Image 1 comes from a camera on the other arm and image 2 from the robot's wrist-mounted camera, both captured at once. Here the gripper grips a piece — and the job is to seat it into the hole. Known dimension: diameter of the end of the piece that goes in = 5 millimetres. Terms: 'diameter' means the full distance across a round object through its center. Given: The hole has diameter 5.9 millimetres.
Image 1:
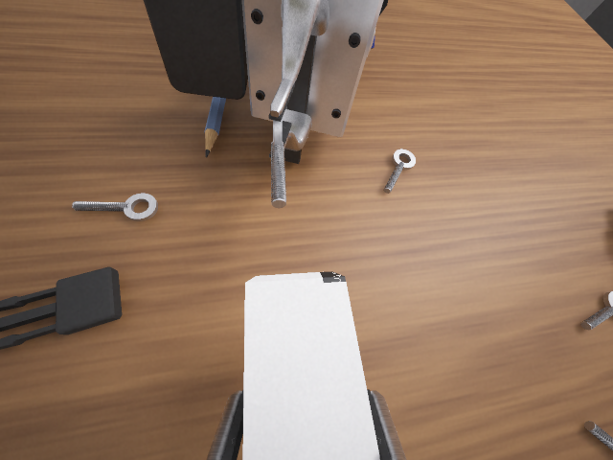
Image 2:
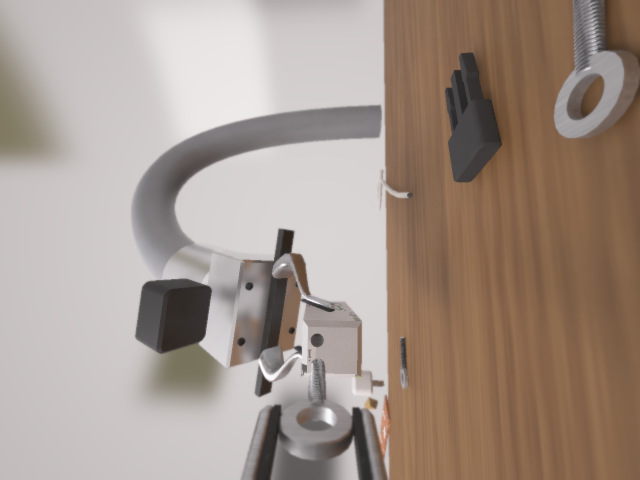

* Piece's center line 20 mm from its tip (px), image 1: (277,158)
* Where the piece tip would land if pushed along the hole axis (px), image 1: (284,279)
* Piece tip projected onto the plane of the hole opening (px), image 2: (316,343)
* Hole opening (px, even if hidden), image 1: (278,280)

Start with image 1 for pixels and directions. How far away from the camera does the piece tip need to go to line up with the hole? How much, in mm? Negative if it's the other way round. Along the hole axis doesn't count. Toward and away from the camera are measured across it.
0.0

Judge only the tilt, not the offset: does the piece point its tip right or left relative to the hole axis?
Left

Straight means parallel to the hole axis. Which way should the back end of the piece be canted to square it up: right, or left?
It should be canted left.
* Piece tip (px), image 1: (278,204)
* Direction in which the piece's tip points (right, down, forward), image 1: [0.07, 0.88, -0.48]
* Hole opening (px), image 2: (317,340)
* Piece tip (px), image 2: (317,365)
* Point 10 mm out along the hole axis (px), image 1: (276,247)

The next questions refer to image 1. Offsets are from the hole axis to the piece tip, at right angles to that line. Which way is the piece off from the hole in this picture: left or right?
right
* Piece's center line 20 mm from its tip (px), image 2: (317,395)
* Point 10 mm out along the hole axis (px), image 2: (317,347)
